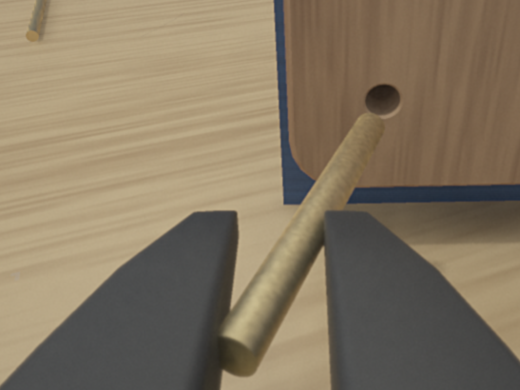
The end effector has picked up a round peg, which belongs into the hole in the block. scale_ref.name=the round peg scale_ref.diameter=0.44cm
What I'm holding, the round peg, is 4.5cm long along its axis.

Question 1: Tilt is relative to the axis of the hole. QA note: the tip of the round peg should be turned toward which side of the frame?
Left

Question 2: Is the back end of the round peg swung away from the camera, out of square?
No

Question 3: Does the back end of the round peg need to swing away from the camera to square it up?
Yes

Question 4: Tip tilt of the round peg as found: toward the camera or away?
As found, the tip is tilted 9.1° away from the camera.

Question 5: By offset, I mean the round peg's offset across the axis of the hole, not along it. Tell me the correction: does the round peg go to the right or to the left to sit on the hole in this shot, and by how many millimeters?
To the right, 3 millimeters

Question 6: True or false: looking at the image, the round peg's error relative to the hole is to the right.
False

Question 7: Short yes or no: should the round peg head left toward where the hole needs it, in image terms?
No
